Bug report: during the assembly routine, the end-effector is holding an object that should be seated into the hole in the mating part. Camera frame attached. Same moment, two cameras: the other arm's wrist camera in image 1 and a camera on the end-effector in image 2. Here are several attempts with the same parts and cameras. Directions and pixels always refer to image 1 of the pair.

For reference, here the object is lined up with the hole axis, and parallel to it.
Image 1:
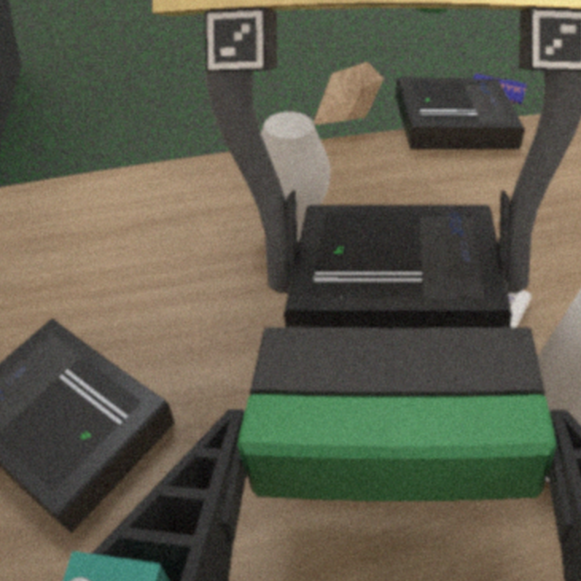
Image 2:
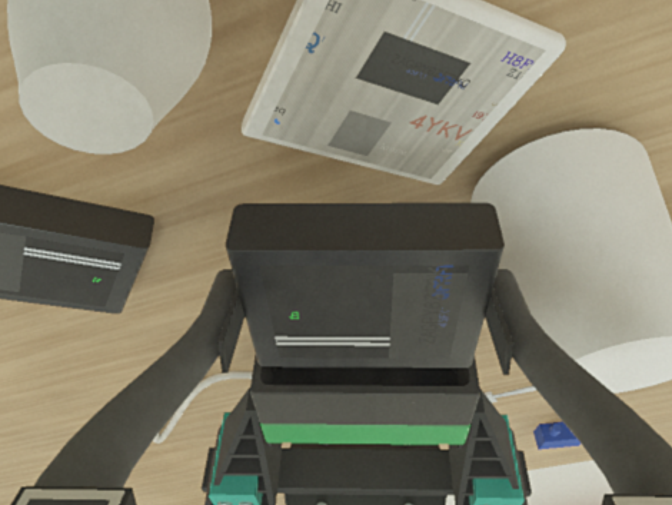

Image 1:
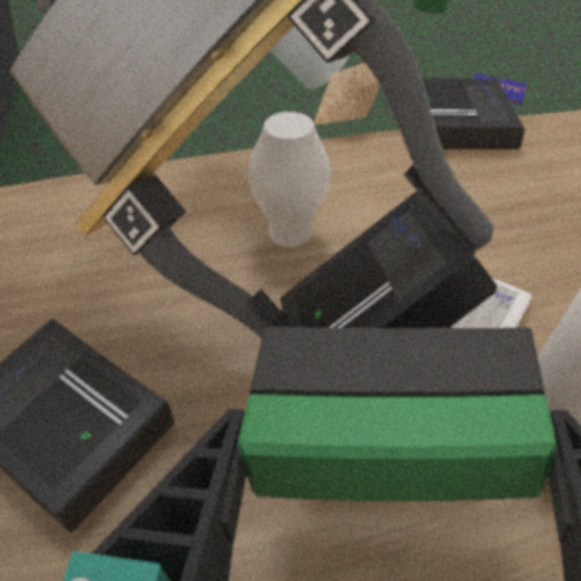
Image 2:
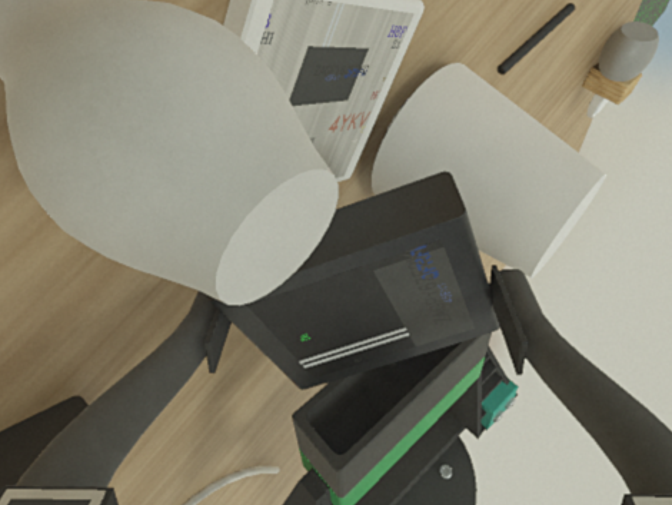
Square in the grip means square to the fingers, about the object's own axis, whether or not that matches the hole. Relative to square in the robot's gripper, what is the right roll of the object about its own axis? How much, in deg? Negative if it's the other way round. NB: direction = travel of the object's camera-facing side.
+10
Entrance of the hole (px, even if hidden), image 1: [397, 356]
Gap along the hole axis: 9.4 mm
